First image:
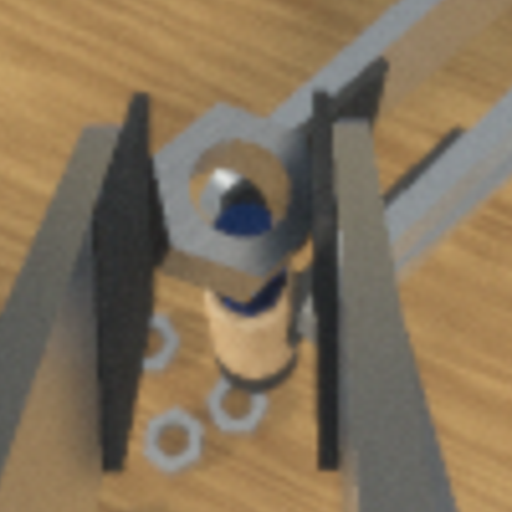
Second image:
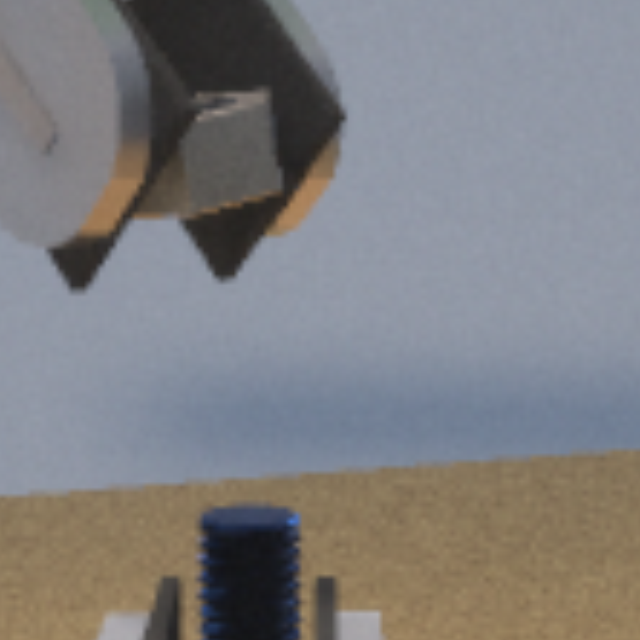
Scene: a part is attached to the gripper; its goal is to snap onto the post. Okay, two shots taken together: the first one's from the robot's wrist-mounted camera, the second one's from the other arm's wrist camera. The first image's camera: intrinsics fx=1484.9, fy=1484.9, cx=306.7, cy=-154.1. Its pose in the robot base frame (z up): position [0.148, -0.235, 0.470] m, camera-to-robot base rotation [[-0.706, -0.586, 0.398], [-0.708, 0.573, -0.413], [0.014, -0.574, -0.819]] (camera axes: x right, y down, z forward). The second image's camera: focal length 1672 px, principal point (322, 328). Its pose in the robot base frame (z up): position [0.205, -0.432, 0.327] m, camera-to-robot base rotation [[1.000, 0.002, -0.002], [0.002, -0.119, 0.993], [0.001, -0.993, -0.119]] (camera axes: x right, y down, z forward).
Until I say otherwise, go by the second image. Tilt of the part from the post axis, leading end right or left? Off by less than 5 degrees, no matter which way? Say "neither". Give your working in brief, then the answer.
Leading end at (200, 197)
10 mm back along its center line: (180, 94)
If it were straight, that would be at (199, 92)
The difference has a component of 18.4 px left
At about 10.56 px/mm, that's 18.4 / 10.56 = 1.7 mm
Its tail end leans asin(1.7 / 10) = 10° that way, so its leading end points right
Answer: right

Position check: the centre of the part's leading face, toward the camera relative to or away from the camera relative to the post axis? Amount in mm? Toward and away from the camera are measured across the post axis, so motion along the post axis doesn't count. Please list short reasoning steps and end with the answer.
The second image: leading end at (200, 197), post at (249, 514)
The first image: leading end at (223, 217), post at (245, 239)
Let g be the gap along the axis, d the offset away from the second image's camera, and s the offset to the right in the second image
s ≈ -4.4 mm
In the second image it looks 30.4 mm out along the axis: 0.98 g + 0.2 d = 30.4
In the first image it looks -2.0 mm across the axis (right is positive): -0.75 d - 0.66 s = -2.0
Solving: g = 29.7 mm, d = 6.5 mm
Answer: away, 6.5 mm

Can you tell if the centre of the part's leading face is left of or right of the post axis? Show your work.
Leading end at (200, 197), post at (249, 514)
Gap along the axis ≈ 29.7 mm
Pushed straight on, it lands at (203, 501)
Its miss has a component of 45.7 px left
Scale that way ≈ 10.45 px/mm
Offset = 45.7 / 10.45 = 4.4 mm
Answer: left

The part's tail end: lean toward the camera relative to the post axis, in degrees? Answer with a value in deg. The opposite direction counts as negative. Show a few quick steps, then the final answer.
If it were straight, the part would be seen about 89° from end-on
It's seen about 80° from end-on
Its tail end leans 89 - 80 = 9° toward the camera, so its leading end points away from the camera
Answer: 9
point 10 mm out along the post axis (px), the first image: (242, 211)
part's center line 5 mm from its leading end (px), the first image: (233, 200)
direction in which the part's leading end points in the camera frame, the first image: [-0.24, 0.55, 0.80]
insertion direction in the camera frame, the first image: [0.00, 0.56, 0.83]
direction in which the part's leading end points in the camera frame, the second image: [0.17, 0.95, 0.27]
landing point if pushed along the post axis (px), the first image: (235, 302)
